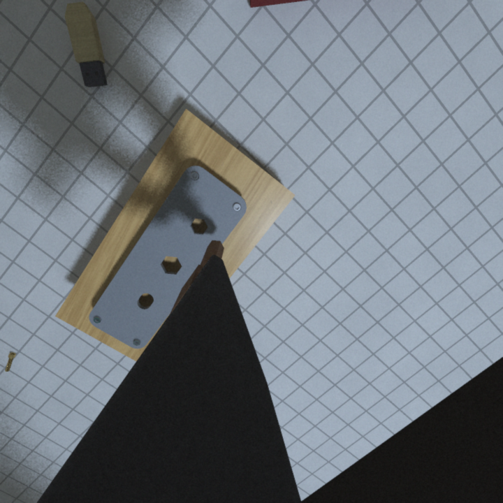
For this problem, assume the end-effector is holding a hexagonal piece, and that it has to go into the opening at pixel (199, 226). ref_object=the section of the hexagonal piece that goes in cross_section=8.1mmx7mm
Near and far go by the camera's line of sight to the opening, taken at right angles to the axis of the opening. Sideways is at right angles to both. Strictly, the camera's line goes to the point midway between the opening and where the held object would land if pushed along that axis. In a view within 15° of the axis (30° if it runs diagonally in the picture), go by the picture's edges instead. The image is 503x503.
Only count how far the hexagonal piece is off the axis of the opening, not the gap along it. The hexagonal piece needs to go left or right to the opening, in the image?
Left
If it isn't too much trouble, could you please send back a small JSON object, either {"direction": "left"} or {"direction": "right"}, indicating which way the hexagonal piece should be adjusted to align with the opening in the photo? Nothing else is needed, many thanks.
{"direction": "left"}
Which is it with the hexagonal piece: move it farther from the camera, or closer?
Move it closer to the camera, 1 mm.
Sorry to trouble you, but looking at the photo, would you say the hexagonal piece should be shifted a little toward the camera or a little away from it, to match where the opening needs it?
toward
